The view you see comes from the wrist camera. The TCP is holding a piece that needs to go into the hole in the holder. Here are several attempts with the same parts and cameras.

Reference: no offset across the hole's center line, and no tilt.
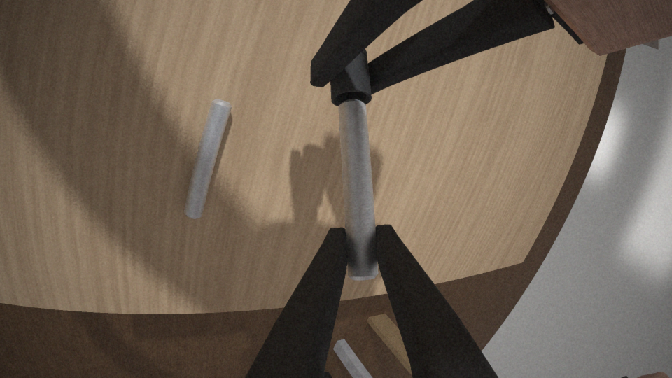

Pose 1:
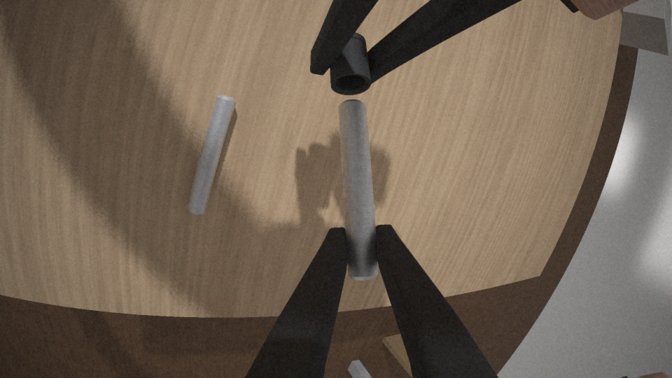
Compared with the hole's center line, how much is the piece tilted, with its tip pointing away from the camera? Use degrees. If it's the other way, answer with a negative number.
-4.4
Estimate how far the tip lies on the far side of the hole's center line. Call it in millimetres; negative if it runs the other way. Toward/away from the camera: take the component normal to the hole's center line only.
3.5
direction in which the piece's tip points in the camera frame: [-0.05, -0.99, 0.15]

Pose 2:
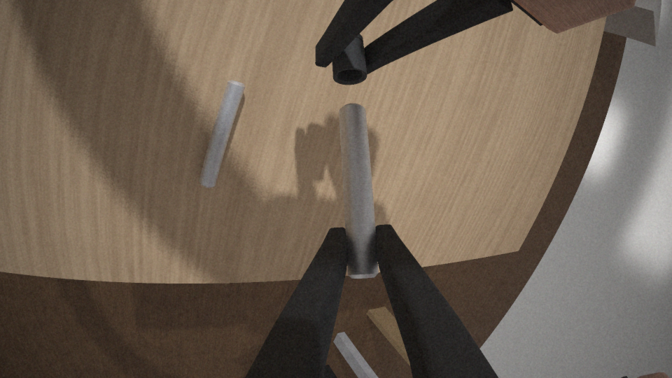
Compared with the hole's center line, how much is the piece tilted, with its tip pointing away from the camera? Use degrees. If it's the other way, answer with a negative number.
5.5
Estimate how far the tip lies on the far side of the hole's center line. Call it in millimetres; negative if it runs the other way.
-17.3
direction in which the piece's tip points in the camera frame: [-0.05, -0.97, 0.24]

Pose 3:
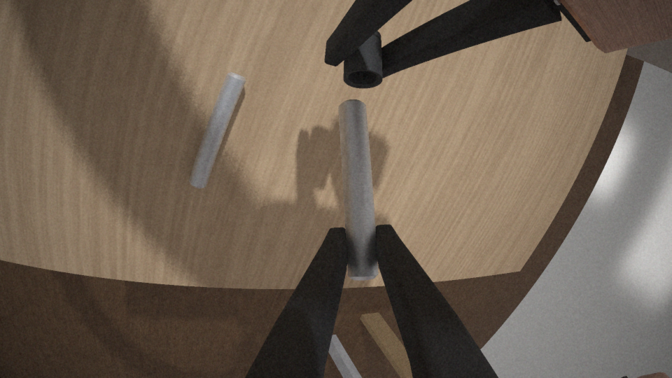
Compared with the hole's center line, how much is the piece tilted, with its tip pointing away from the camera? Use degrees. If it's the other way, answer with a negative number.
0.3
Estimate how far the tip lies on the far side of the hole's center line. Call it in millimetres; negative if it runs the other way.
-0.8
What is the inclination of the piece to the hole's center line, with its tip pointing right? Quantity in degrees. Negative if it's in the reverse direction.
-4.9
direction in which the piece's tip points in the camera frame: [-0.05, -0.99, 0.15]

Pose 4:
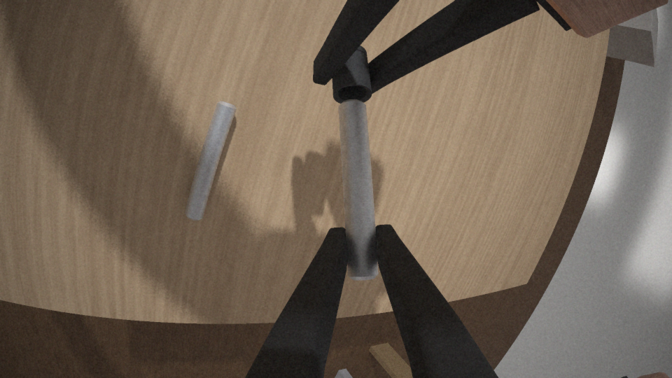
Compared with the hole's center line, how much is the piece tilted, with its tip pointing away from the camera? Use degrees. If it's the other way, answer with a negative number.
-6.0
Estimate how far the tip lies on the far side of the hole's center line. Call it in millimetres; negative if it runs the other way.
-4.5
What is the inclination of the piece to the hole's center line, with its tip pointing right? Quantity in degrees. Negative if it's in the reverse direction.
0.3
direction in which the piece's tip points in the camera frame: [-0.05, -0.99, 0.15]

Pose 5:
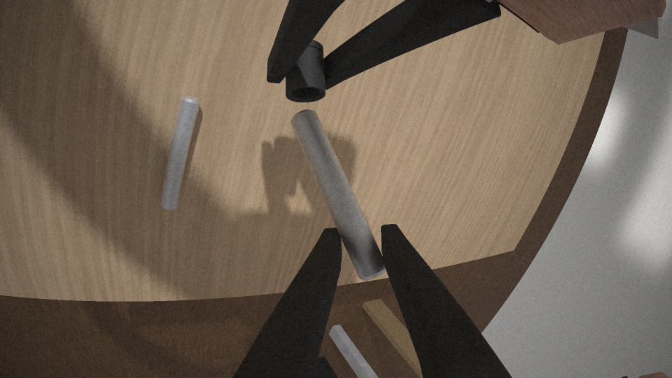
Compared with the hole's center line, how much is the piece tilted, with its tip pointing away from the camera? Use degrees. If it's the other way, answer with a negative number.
5.0
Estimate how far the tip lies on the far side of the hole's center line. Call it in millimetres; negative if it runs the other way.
-0.7
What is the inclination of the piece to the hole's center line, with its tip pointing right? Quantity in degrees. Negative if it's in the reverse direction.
-20.4
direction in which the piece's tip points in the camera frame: [-0.41, -0.90, 0.14]

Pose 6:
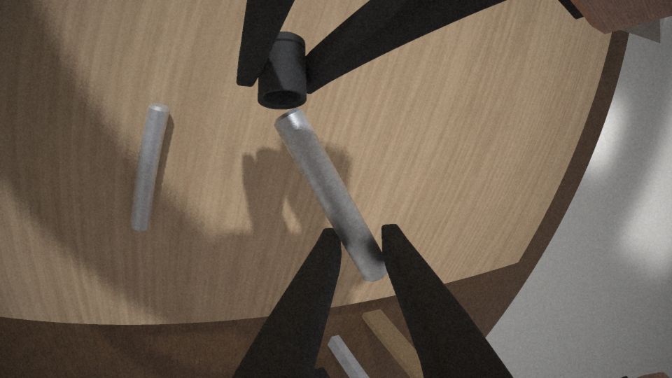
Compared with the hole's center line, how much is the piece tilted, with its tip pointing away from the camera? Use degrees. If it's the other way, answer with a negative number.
-14.5
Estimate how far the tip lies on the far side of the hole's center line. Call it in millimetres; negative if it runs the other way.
5.9
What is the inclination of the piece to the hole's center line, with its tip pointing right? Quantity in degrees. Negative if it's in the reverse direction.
-28.6
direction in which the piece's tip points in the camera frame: [-0.48, -0.85, -0.19]
